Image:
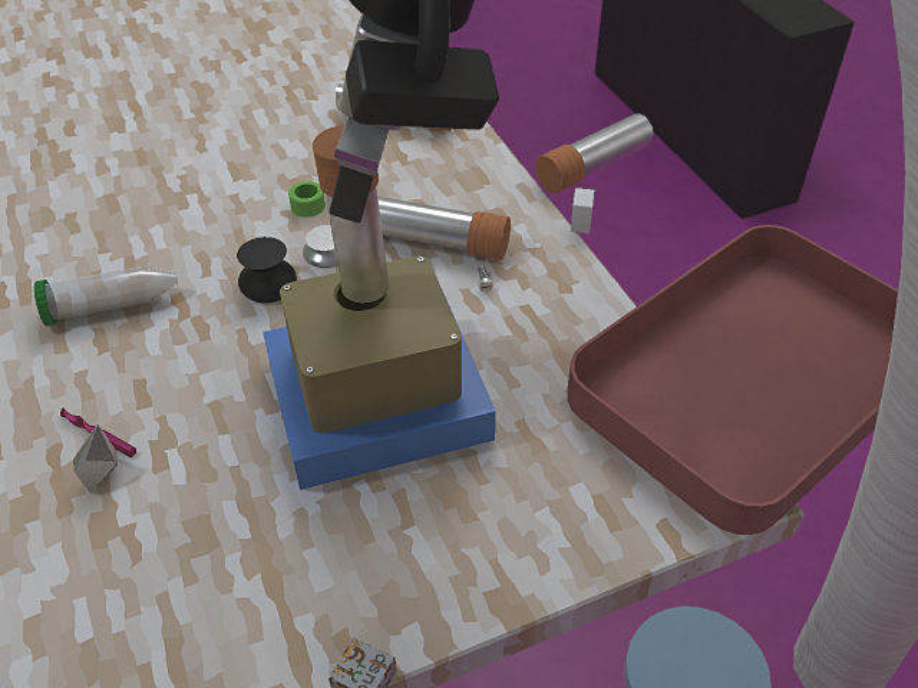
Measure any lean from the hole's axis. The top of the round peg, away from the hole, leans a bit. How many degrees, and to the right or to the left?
2° to the left

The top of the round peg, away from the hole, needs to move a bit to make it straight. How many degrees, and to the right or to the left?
2° to the right

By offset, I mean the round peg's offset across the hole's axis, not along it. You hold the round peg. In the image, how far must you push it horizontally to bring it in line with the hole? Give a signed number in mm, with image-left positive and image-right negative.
+3.9 mm
